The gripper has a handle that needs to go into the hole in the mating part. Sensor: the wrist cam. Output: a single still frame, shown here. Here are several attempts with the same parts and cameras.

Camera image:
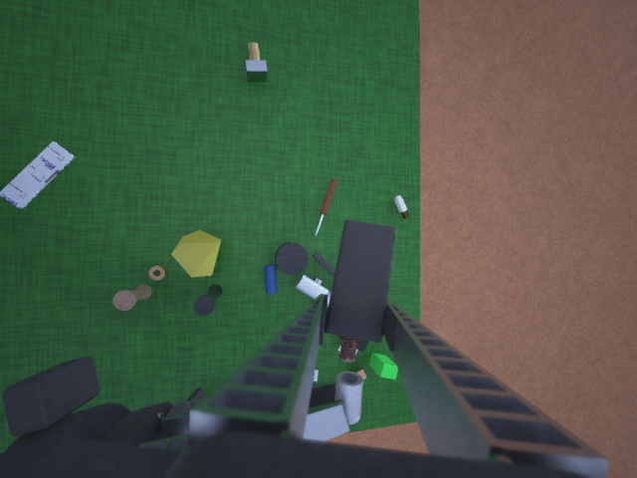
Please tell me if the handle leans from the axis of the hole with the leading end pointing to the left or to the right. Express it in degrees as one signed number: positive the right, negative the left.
-5

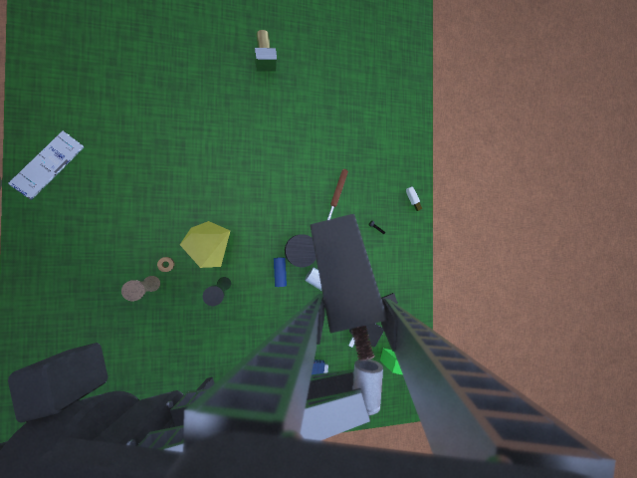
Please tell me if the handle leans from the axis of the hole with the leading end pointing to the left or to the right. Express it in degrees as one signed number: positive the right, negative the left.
19

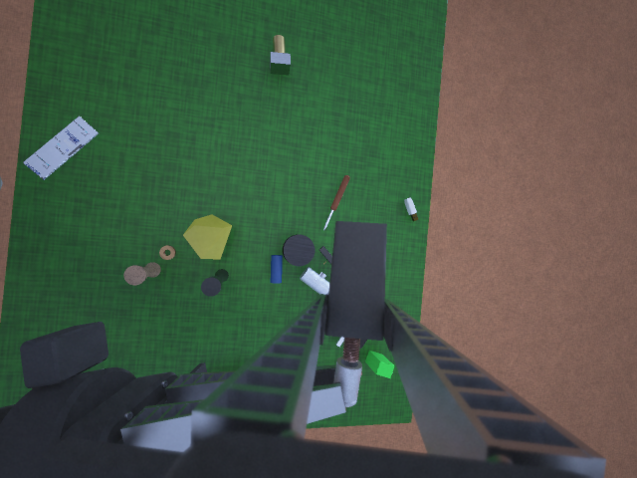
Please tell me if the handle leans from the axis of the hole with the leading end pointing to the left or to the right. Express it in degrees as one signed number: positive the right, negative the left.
5

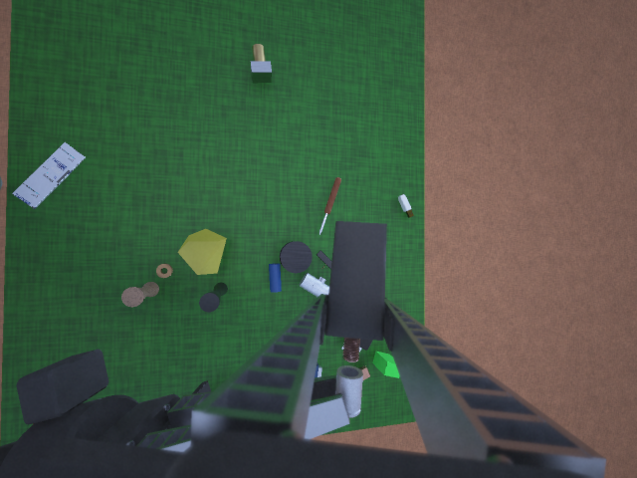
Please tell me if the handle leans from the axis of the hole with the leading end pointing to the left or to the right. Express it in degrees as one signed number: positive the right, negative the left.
0

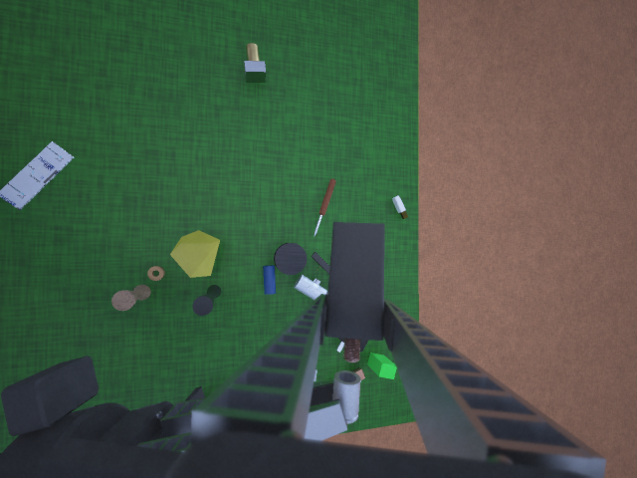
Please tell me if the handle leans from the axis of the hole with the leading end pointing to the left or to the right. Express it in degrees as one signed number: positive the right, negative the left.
1

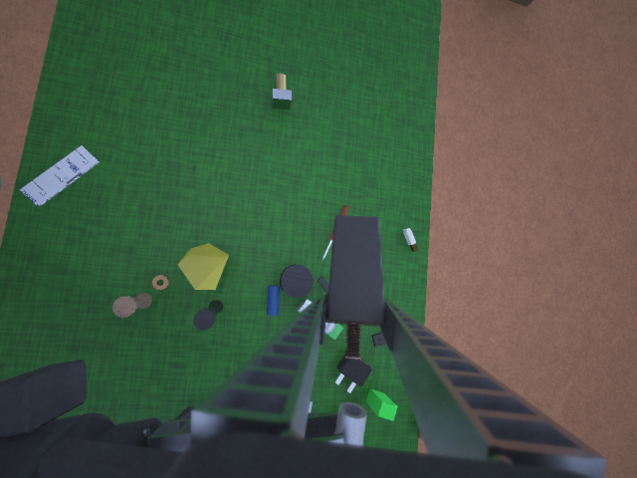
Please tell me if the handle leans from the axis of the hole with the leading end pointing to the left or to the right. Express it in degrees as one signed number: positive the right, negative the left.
8

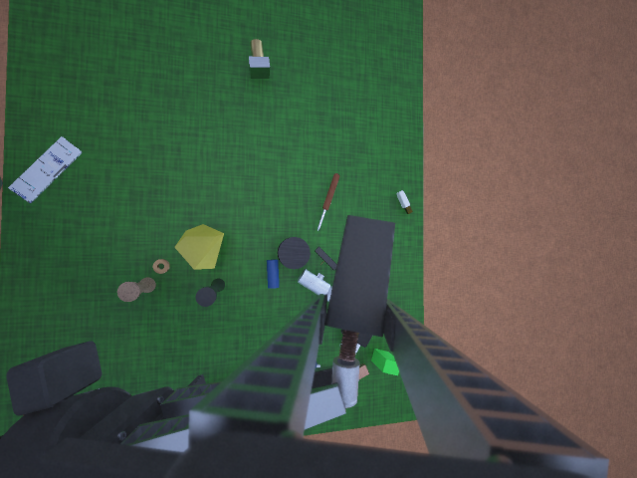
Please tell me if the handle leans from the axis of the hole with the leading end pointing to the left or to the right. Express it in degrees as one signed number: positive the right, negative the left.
-6

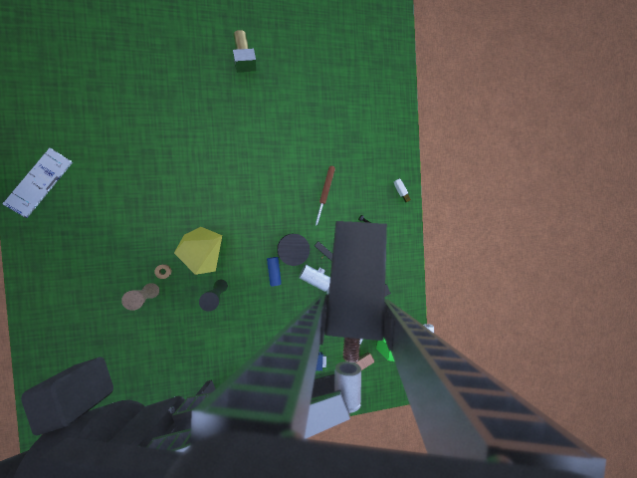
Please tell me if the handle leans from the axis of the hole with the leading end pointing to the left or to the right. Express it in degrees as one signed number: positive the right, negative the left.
-3
